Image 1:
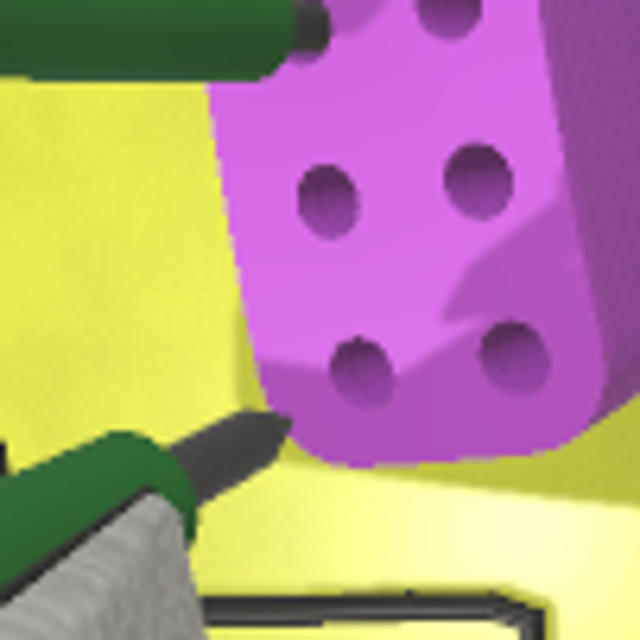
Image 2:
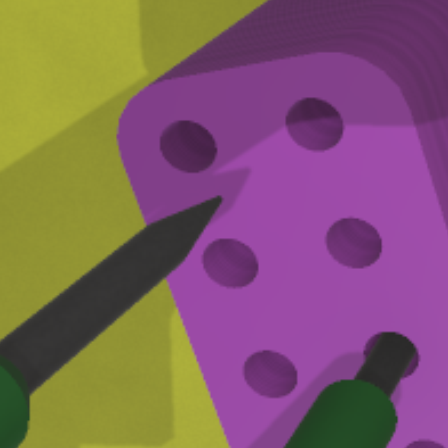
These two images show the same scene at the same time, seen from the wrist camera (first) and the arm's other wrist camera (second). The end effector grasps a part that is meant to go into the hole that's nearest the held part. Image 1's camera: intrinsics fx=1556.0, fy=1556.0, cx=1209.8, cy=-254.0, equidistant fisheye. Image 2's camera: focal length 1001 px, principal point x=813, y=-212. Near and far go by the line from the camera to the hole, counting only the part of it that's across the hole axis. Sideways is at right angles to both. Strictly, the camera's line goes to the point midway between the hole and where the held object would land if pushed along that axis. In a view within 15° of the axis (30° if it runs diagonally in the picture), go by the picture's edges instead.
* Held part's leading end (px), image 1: x=289, y=419
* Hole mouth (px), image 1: x=362, y=374
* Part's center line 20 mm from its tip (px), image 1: x=199, y=467
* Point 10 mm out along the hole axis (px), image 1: x=318, y=391
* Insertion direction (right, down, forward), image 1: [-0.05, 0.19, 0.98]
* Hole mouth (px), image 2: x=314, y=124
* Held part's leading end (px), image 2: x=219, y=198
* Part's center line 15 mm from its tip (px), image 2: x=119, y=281
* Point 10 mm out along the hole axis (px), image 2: x=274, y=165
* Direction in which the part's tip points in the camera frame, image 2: [0.14, -0.20, 0.97]
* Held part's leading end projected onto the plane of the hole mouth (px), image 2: x=303, y=118
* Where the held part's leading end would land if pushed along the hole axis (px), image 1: x=374, y=384
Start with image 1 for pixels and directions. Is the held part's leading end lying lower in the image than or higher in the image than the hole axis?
Lower
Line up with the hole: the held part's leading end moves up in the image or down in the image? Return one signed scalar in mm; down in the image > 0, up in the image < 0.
-1.6
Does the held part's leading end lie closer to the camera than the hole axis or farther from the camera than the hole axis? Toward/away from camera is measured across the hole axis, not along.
Closer
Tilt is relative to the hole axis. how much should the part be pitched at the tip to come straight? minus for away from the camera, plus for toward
+5°
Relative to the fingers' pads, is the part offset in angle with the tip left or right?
Left
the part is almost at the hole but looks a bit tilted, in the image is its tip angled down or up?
its tip is angled up.
